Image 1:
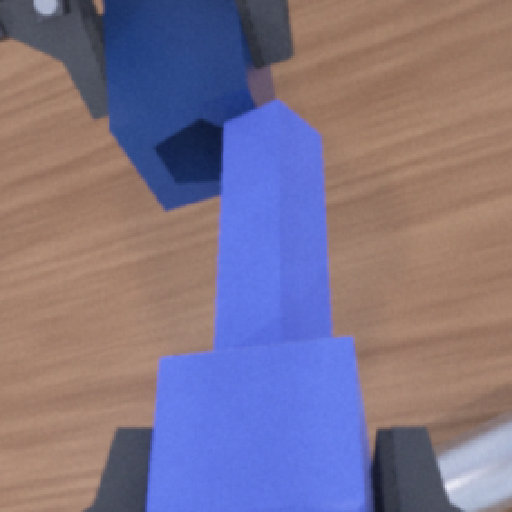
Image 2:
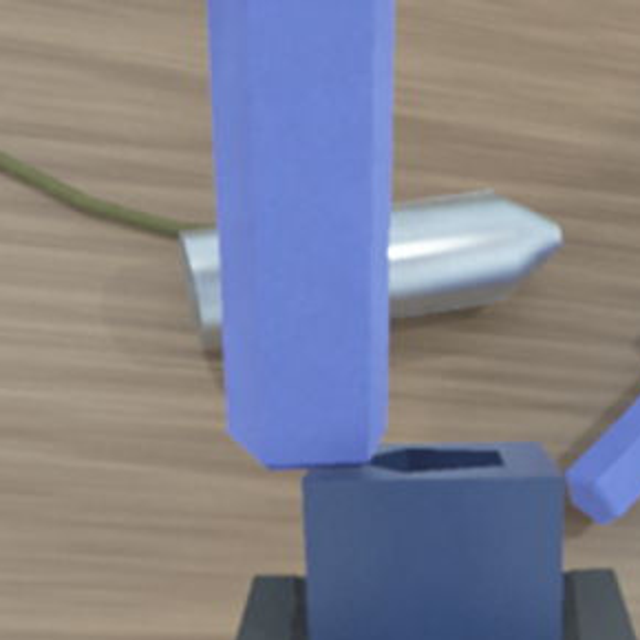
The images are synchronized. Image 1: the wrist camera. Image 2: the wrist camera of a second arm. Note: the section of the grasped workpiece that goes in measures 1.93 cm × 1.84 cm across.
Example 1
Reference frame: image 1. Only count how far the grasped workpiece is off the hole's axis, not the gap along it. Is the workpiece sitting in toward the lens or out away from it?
in
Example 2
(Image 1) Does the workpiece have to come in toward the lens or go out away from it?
out
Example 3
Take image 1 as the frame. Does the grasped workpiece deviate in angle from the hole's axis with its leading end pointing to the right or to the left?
Right
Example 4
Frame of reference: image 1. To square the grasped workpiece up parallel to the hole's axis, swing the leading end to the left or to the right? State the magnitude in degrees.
Left, 6°
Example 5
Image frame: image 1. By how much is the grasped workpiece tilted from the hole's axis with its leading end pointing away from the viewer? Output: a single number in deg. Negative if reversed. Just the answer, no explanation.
+11
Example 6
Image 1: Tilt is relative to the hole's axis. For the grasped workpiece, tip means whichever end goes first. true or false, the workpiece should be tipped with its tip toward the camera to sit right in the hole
true
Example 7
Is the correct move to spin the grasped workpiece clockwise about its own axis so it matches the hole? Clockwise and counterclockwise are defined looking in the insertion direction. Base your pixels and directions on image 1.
No
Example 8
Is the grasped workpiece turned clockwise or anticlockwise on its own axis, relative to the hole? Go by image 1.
Clockwise
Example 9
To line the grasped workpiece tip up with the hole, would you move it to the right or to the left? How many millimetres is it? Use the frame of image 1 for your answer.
Left, 14 mm
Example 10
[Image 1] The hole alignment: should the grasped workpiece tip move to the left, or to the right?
Left
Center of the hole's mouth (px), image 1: (203, 154)
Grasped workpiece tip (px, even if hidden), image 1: (270, 138)
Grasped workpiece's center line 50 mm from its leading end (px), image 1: (271, 329)
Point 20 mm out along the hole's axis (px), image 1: (211, 234)
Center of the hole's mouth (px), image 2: (432, 459)
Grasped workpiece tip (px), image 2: (310, 448)
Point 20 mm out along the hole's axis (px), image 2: (429, 290)
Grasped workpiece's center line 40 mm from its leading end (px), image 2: (305, 86)
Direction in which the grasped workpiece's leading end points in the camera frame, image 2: [-0.05, 0.90, 0.43]
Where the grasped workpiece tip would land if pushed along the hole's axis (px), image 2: (311, 462)
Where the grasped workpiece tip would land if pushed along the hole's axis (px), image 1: (269, 132)
